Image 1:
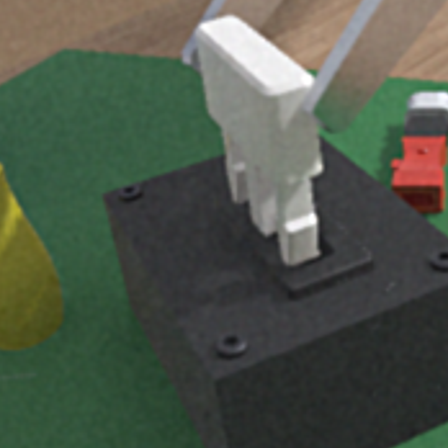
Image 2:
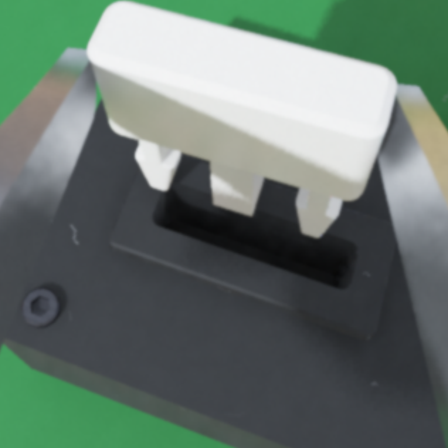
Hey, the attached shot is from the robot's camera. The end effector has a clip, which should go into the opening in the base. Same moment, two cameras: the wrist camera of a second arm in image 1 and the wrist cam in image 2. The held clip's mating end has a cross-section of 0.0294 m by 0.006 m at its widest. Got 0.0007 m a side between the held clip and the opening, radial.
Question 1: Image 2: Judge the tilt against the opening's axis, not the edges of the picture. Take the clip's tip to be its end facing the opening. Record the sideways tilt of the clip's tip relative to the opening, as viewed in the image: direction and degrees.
Right, 3.5°
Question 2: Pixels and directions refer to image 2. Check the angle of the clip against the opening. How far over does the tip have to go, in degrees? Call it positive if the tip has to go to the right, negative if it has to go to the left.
-3.5°
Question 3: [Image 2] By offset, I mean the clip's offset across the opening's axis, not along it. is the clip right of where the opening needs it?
no
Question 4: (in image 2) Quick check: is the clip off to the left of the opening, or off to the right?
It's off to the left.
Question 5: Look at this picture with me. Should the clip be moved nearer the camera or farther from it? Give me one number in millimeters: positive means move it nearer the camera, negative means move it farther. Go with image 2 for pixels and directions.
+4.5 mm
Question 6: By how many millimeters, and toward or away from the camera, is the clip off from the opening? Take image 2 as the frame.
4.5 mm away from the camera.
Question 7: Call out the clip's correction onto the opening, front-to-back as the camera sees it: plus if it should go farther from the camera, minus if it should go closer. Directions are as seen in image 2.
-4.5 mm
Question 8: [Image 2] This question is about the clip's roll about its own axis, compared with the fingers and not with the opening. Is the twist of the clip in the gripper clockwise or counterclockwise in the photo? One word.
clockwise
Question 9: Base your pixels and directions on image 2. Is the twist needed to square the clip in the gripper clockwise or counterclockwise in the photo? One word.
counterclockwise
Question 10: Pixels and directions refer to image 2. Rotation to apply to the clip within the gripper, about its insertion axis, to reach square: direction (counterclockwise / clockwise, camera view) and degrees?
counterclockwise, 12.7°
